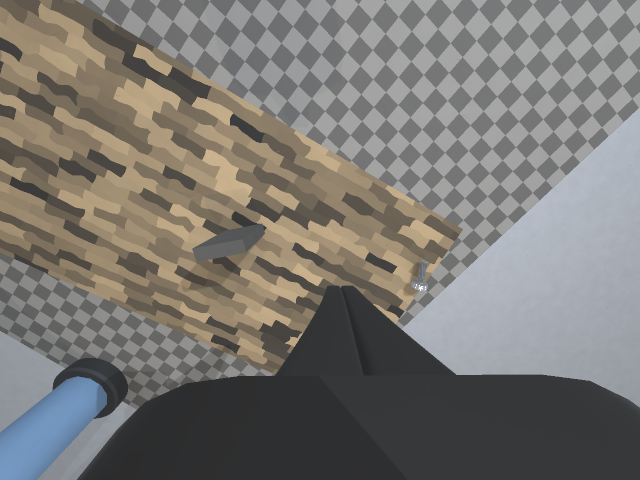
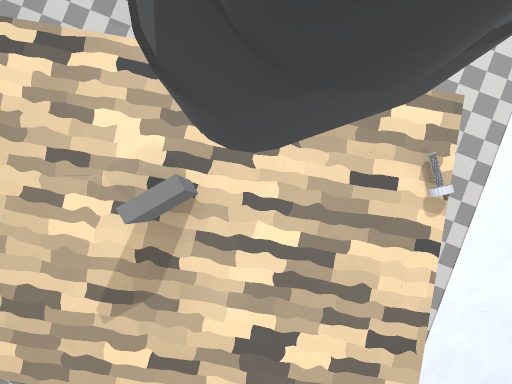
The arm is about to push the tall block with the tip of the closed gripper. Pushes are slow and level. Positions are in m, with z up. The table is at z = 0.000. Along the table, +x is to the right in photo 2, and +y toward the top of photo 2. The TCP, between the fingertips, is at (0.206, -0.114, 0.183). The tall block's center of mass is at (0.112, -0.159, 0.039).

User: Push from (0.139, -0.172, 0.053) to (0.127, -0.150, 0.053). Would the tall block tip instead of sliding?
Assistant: Yes
